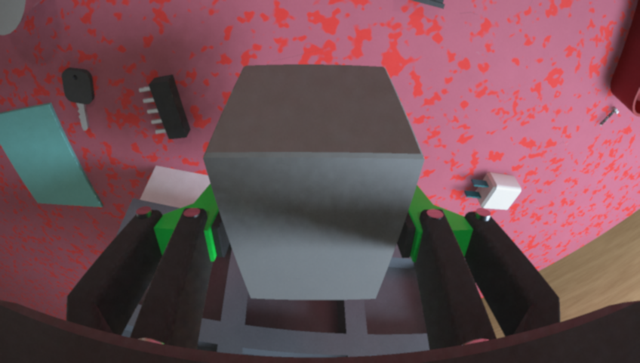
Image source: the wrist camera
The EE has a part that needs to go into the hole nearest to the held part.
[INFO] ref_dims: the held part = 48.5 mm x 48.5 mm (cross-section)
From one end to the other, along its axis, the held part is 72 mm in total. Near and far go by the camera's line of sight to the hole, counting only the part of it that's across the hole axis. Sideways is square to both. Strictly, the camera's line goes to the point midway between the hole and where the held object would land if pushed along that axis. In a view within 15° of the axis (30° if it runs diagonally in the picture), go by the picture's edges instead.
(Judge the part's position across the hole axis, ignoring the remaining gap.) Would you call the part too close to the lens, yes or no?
Yes
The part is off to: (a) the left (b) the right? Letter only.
a
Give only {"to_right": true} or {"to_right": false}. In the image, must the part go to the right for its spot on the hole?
{"to_right": true}
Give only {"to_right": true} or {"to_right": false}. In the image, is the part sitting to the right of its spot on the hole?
{"to_right": false}
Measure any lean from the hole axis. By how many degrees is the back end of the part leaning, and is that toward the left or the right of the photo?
14°, toward the left.
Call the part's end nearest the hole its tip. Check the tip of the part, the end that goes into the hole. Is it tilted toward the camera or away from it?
Away from it
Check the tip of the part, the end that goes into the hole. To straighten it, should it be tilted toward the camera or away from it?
Toward the camera
